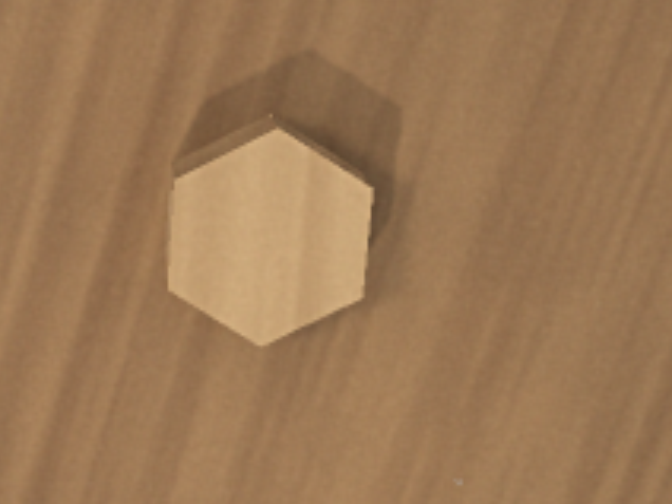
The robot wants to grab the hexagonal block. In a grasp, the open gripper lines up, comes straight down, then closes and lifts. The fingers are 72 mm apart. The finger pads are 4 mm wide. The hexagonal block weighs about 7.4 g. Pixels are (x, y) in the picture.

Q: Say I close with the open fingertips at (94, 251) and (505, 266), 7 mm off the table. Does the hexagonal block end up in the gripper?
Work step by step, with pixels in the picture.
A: Way in: clear.
The fingers overlap it by 6 mm from their tips.
Width at the pads: 33 mm
Once gripped, the pads press on it head-on.
Weight: about 7.4 g
Center of mass: (265, 230), 5 mm horizontally from the middle of where it's gripped
The pads can hold that.
Answer: Yes
